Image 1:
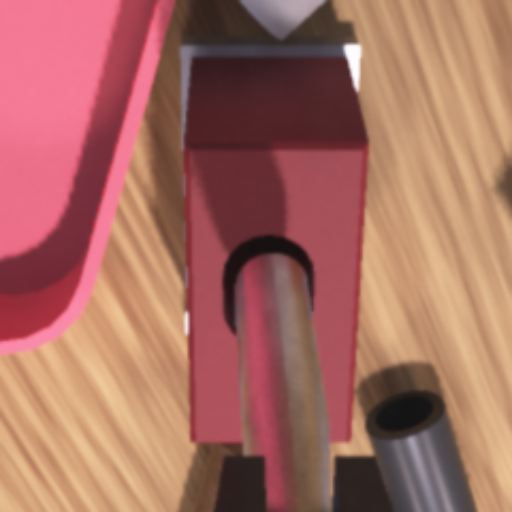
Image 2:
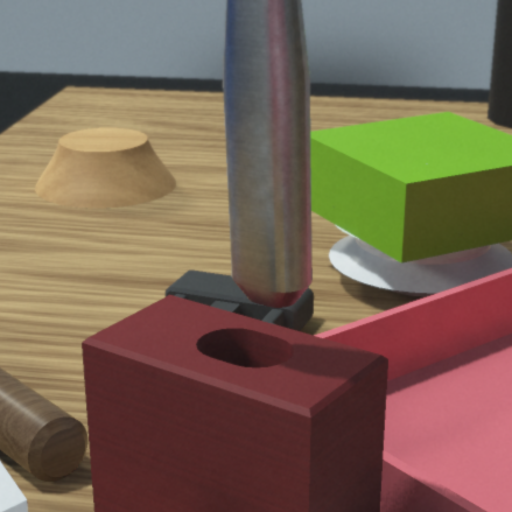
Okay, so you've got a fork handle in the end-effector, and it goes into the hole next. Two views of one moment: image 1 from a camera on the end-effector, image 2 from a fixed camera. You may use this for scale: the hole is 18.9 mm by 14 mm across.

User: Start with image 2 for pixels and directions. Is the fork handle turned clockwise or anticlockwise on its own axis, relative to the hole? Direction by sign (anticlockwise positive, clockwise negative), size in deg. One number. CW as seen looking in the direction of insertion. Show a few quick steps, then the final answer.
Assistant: Across its leading end, its midline runs from (251, 293) to (293, 304)
Matched to the hole, that would run from (251, 293) to (293, 304)
So it's rolled about 0°
=> 0
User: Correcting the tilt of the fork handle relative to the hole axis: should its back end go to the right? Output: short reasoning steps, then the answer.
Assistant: Leading end at (272, 299)
30 mm back along its center line: (267, 132)
If it were straight, that would be at (273, 132)
The difference has a component of 5.9 px to the left
At about 6.05 px/mm, that's 5.9 / 6.05 = 1.0 mm
Its back end leans asin(1.0 / 30) = 2° that way, so its leading end points to the right
=> yes
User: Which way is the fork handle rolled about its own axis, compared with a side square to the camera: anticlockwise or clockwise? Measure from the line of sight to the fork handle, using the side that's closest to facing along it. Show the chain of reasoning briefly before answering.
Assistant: Across its leading end, its midline runs from (251, 293) to (293, 304)
Square to the camera, that would run from (247, 299) to (297, 298)
So it's rolled about 35° clockwise
=> clockwise
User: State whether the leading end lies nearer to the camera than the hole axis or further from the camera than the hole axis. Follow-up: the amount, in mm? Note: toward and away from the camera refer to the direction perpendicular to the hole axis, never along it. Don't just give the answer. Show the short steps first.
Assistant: Image 2: leading end at (272, 299), hole at (244, 347)
Image 1: leading end at (270, 289), hole at (268, 292)
Let g be the gap along the axis, d the offset away from image 2's camera, and s the offset to the right in image 2
s ≈ 5.0 mm
In image 2 it looks 8.5 mm out along the axis: 0.9 g + 0.44 d - 0.01 s = 8.5
In image 1 it looks 0.3 mm across the axis (right is positive): -0.86 d - 0.52 s = 0.3
Solving: g = 11.1 mm, d = -3.4 mm
=> nearer, 3.4 mm
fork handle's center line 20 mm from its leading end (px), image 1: (277, 360)
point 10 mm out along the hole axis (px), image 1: (269, 323)
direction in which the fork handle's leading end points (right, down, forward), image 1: [-0.03, -0.59, 0.81]
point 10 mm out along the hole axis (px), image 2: (244, 297)
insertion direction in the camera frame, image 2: [0.01, 0.90, 0.45]
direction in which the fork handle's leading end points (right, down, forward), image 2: [0.04, 0.89, 0.45]
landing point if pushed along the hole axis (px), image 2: (272, 355)
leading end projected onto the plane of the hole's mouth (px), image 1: (268, 256)
